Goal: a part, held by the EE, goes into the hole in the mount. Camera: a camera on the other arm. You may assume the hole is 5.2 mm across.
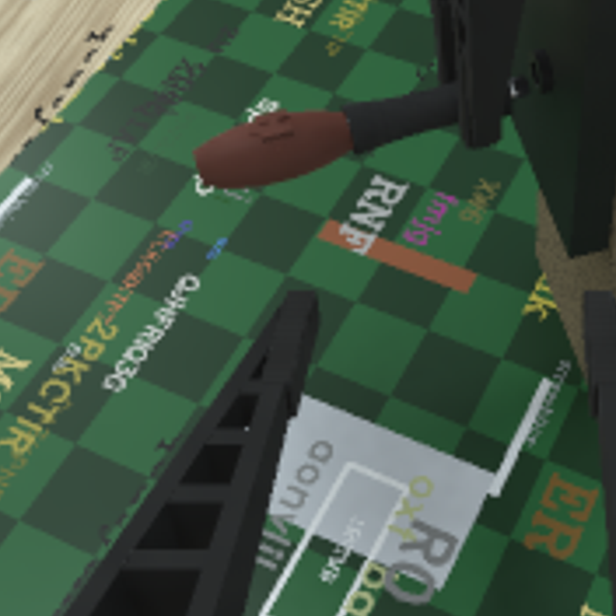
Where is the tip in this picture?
[526, 85]
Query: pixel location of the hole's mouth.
[534, 73]
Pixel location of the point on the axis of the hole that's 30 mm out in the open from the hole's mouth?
[397, 103]
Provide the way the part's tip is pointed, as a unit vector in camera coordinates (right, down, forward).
[0.94, -0.28, 0.19]
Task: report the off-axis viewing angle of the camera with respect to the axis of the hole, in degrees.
77
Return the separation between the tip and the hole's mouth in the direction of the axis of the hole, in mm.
2.9
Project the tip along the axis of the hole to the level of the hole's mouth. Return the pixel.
[539, 82]
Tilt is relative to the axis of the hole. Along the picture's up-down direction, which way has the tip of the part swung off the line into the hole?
Upward
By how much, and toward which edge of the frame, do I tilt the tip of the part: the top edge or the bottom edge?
2° toward the bottom edge
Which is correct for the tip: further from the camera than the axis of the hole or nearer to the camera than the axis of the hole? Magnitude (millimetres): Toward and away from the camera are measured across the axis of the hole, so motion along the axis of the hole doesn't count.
Unclear from this view: somewhere between 5.0 mm nearer and 9.0 mm further. I'd look again from closer, or from another side.
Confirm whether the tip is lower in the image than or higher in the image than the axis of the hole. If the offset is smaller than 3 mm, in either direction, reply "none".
none
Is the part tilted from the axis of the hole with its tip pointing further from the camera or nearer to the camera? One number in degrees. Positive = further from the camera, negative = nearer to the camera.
2
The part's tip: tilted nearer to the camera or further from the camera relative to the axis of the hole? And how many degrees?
2 degrees further
